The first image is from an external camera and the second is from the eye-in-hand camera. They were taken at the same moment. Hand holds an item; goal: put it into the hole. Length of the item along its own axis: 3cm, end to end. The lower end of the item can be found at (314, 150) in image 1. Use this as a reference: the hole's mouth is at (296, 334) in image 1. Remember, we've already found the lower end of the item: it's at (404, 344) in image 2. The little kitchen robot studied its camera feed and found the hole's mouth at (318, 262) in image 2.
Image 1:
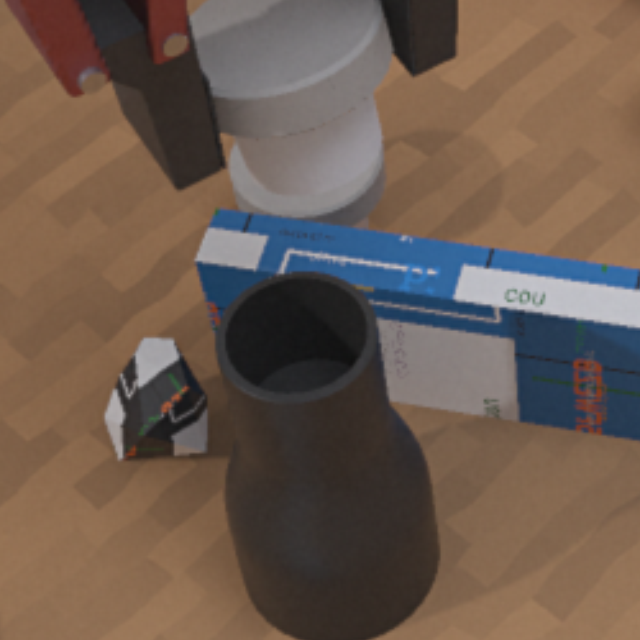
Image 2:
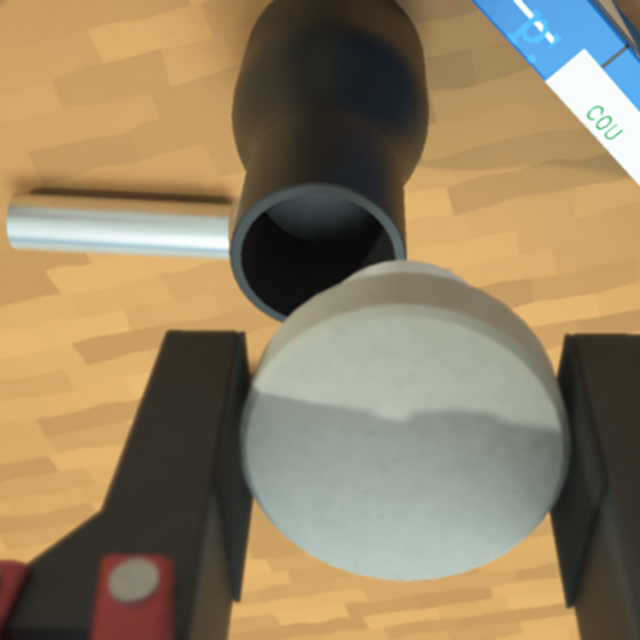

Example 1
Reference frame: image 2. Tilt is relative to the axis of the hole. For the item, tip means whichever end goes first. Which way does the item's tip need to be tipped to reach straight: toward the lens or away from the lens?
Toward the lens, by 12°.

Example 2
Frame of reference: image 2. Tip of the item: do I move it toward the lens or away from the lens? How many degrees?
Toward the lens, 12°

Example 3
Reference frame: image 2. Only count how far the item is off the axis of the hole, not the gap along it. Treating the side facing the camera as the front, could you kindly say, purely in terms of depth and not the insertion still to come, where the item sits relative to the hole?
In front of it

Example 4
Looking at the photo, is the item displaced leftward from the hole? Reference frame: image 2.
No

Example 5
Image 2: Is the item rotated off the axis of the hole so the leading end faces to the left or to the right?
right

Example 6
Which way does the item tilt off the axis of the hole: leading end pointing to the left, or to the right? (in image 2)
right
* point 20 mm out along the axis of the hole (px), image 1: (284, 274)
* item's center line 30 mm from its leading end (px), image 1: (275, 27)
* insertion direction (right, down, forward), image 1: [0.05, 0.65, 0.76]
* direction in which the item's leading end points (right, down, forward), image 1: [0.19, 0.75, 0.63]
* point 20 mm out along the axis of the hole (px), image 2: (312, 328)
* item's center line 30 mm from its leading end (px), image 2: (402, 457)
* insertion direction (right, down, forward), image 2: [0.03, -0.65, 0.76]
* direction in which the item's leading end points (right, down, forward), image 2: [0.07, -0.47, 0.88]
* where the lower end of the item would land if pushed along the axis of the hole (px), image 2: (399, 213)
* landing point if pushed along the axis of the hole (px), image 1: (334, 267)
